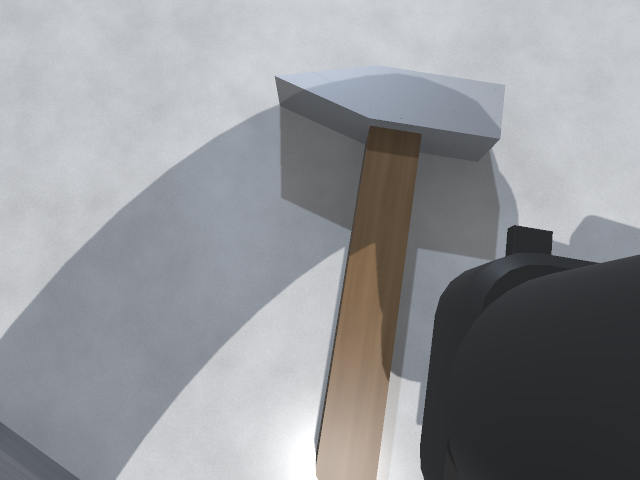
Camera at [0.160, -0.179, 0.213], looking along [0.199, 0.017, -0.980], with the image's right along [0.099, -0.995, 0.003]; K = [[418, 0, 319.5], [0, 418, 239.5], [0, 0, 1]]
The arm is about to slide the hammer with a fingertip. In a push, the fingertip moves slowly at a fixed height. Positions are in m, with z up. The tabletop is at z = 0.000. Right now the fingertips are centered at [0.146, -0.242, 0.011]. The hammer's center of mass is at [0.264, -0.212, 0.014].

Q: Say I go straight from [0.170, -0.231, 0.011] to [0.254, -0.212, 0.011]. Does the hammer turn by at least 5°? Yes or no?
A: Yes
